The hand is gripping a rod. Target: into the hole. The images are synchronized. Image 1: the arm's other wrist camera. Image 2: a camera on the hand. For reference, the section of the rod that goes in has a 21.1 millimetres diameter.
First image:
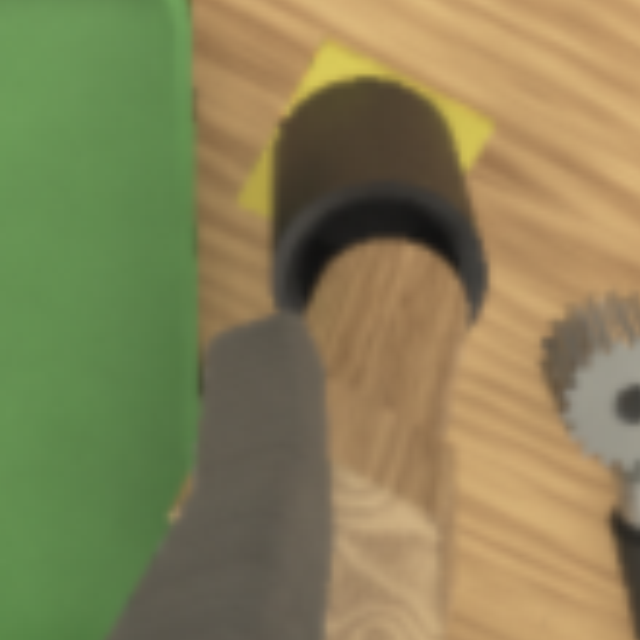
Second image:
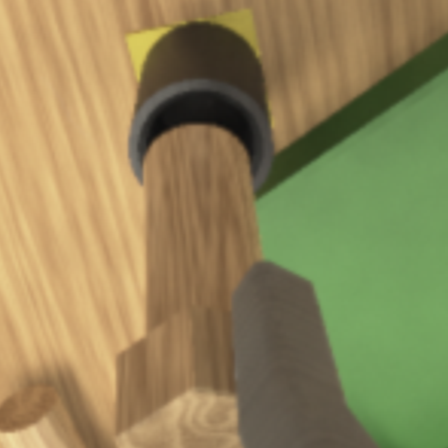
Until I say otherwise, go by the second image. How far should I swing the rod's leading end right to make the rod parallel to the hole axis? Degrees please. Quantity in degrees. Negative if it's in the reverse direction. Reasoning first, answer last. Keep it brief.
Leading end at [196, 168]
50 mm back along its center line: [210, 354]
If it were straight, that would be at [192, 307]
The difference has a component of 19.2 px right
At about 6.43 px/mm, that's 19.2 / 6.43 = 3.0 mm
Its rear end leans asin(3.0 / 50) = 3° that way, so its leading end points left
Answer: 3
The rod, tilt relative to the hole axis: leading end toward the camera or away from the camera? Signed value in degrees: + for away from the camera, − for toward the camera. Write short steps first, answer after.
Leading end at [196, 168]
50 mm back along its center line: [210, 354]
If it were straight, that would be at [192, 307]
The difference has a component of 51.0 px away from the camera
At about 5.28 px/mm, that's 51.0 / 5.28 = 9.7 mm
Its rear end leans asin(9.7 / 50) = 11° that way, so its leading end points toward the camera
Answer: -11
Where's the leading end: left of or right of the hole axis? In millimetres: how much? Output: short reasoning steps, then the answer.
Leading end at [196, 168], hole at [200, 149]
Gap along the axis ≈ 10.5 mm
Pushed straight in, it lands at [196, 147]
Its miss has a component of 4.0 px left
Scale that way ≈ 4.74 px/mm
Offset = 4.0 / 4.74 = 0.8 mm
Answer: left, 0.8 mm
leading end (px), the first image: [390, 313]
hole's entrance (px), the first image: [379, 281]
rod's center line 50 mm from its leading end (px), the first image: [337, 490]
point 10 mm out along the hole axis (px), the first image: [384, 314]
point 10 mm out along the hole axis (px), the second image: [200, 169]
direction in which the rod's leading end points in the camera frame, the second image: [-0.06, -0.65, 0.76]
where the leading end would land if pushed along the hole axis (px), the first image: [385, 278]
